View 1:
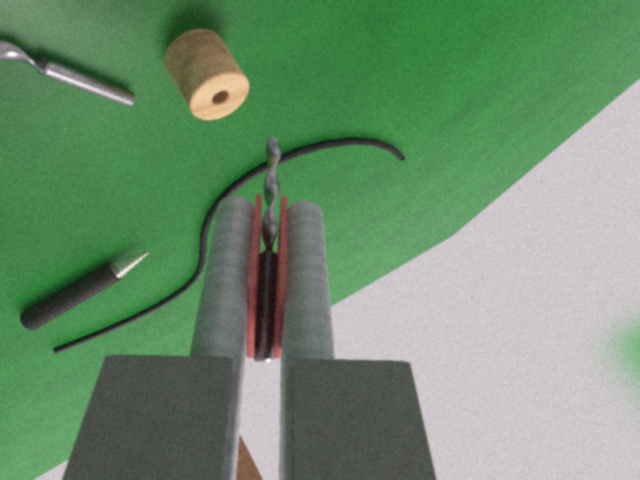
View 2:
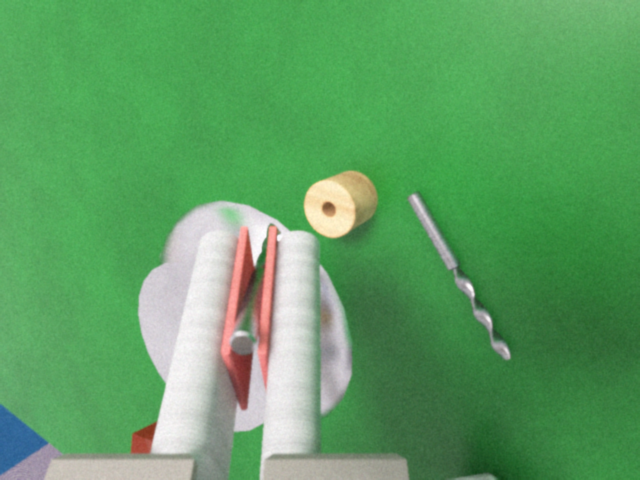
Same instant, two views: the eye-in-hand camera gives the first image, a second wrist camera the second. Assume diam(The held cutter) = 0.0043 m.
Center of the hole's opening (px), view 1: (220, 98)
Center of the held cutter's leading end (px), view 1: (274, 139)
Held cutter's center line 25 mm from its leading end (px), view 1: (269, 229)
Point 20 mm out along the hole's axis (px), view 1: (256, 155)
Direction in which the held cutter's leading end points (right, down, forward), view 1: [0.01, -0.95, 0.33]
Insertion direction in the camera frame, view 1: [-0.51, -0.82, 0.24]
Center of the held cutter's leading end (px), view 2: (274, 229)
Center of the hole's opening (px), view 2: (328, 209)
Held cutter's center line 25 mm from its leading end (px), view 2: (264, 265)
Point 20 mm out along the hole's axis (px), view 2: (290, 229)
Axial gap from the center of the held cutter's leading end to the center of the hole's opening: 19 mm
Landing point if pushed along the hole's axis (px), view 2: (311, 211)
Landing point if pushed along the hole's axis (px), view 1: (240, 86)
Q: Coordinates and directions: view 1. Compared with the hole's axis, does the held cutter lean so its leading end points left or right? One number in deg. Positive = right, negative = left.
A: 31
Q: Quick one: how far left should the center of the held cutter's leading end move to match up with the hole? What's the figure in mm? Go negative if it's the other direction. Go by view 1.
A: 6
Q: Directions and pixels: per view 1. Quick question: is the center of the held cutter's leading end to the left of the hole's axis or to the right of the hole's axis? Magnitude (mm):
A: 6 mm right
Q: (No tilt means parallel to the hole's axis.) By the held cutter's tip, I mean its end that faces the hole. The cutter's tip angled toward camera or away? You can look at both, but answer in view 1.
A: away
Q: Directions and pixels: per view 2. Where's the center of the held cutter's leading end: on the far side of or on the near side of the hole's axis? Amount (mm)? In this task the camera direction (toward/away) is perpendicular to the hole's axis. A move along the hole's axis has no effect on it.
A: 6 mm to the far side
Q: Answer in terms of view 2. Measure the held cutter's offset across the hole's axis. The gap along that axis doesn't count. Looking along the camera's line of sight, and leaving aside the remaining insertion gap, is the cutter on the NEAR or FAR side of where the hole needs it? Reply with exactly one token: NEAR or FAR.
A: FAR
